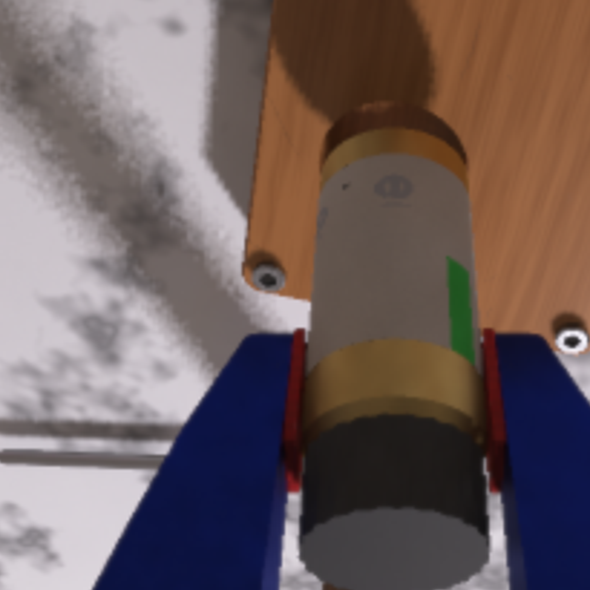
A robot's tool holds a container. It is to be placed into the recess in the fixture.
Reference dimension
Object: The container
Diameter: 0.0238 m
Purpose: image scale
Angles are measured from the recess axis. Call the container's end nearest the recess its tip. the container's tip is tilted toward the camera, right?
yes

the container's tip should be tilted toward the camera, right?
no

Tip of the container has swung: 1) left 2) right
1

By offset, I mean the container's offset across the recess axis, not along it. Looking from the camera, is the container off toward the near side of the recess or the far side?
Near side

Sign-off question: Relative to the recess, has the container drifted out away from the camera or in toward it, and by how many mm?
In toward the camera, 4.5 mm
